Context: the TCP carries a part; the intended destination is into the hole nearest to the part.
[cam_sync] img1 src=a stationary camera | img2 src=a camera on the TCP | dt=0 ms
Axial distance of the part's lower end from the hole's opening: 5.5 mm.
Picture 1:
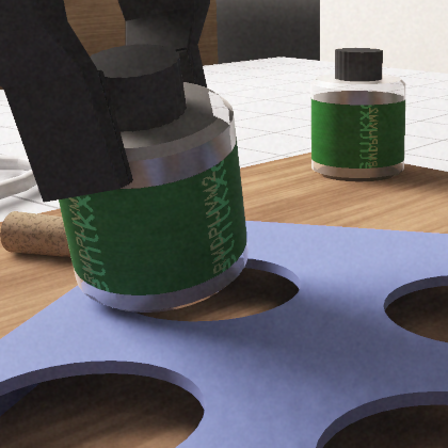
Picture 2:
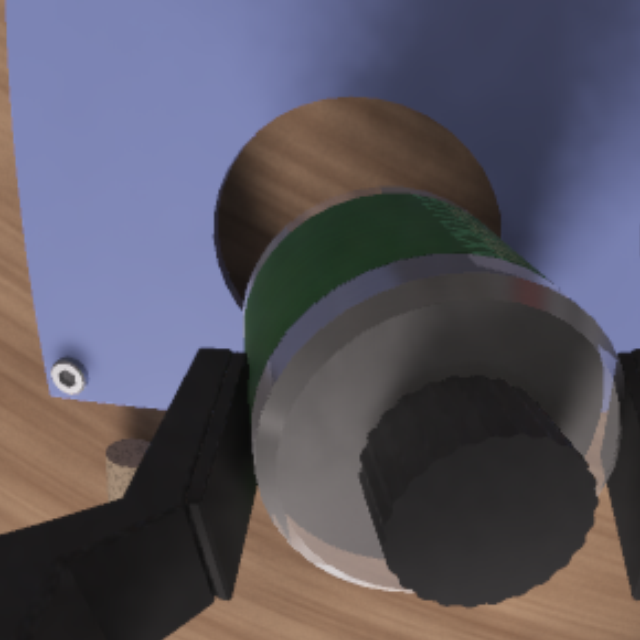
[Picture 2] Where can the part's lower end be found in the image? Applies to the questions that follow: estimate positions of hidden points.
[380, 315]

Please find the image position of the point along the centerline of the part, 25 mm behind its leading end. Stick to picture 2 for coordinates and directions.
[420, 392]

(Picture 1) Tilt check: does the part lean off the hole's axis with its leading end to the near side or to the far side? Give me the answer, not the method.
far side

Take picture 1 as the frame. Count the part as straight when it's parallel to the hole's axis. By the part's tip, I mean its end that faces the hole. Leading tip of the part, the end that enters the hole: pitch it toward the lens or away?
Toward the lens

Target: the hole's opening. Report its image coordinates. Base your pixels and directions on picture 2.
[355, 241]

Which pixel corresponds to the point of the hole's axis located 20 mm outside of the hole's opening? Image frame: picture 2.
[341, 290]

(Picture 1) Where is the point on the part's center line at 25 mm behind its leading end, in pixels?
[149, 175]

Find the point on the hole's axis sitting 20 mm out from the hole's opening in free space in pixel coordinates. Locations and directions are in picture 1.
[207, 207]

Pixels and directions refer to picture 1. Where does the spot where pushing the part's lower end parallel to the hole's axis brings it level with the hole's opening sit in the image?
[165, 288]

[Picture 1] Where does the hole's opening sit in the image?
[209, 286]

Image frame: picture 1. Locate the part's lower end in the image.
[164, 267]

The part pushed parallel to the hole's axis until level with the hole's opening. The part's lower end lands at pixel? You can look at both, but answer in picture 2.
[382, 301]

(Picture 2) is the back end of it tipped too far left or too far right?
right

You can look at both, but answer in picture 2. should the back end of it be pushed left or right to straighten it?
left

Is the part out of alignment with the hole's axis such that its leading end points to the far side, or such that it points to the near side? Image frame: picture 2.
far side

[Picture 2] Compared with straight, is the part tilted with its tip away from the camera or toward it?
It's tilted with its tip away from the camera.
